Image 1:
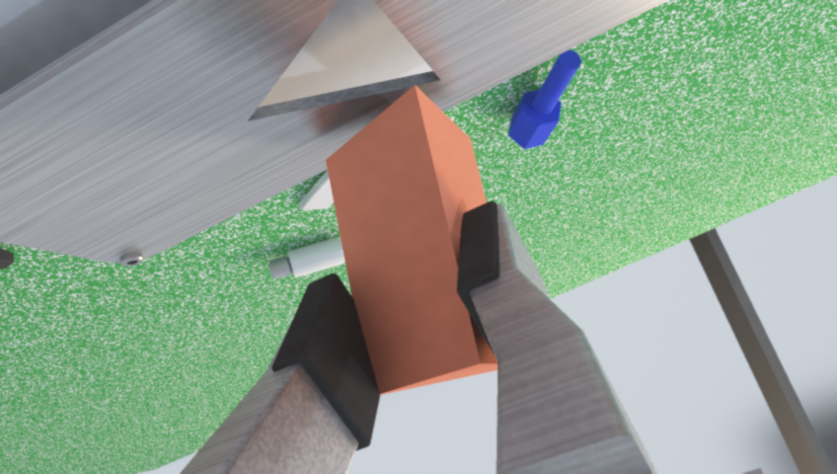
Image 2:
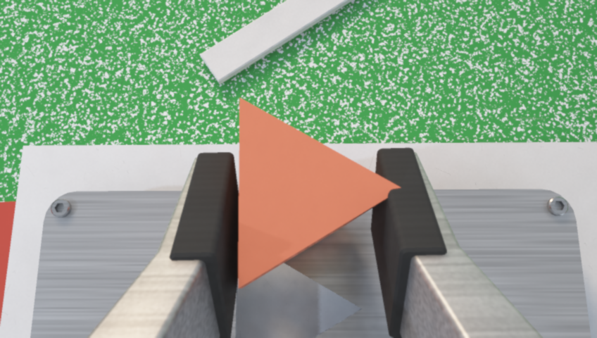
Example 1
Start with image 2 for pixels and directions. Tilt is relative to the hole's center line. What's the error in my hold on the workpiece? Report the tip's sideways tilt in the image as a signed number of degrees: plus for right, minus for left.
-7°
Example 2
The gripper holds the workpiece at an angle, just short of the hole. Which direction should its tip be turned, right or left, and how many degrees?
Right, 7 degrees
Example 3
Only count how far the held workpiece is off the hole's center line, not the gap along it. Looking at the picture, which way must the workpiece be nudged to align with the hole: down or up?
Down
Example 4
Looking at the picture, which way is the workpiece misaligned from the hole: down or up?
Up
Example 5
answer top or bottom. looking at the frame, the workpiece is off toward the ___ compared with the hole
top
